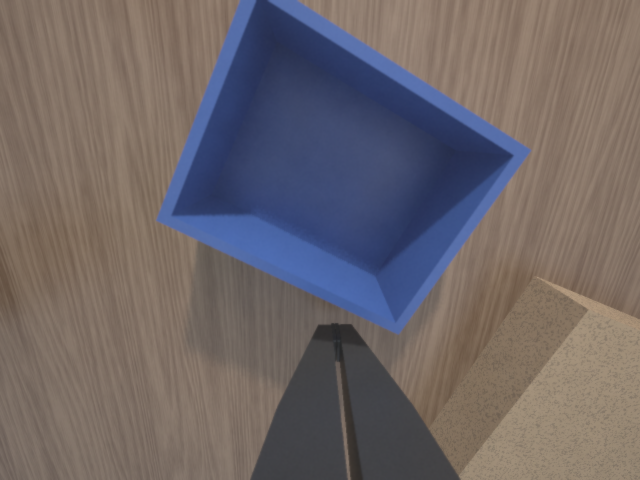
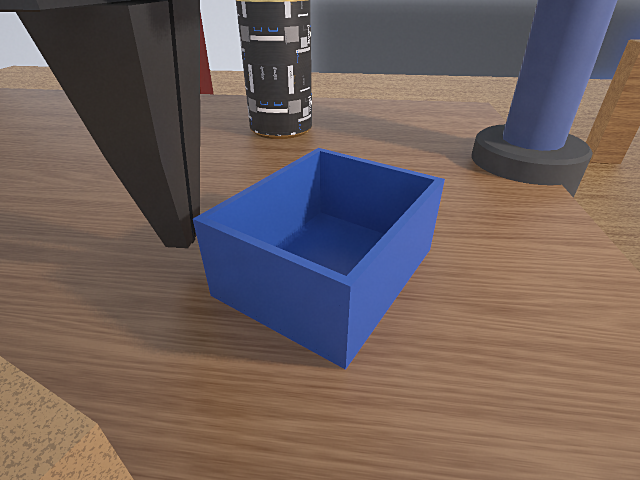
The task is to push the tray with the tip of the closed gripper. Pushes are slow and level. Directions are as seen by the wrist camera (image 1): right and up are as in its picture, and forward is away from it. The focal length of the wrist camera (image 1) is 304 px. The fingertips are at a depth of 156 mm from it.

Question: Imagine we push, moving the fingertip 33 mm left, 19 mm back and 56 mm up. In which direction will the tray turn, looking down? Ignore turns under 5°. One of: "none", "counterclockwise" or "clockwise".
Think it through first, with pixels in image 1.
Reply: The push goes from (334, 332) to (262, 220).
In image 1, it goes mostly up.
The center of mass is at (333, 176).
The push's line passes left of the center of mass.
Pushing up, left of the center of mass, turns it clockwise.
Answer: clockwise

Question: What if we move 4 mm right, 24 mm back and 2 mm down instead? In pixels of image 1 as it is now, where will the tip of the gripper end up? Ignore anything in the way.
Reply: (346, 354)

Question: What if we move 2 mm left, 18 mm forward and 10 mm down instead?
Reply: (329, 340)
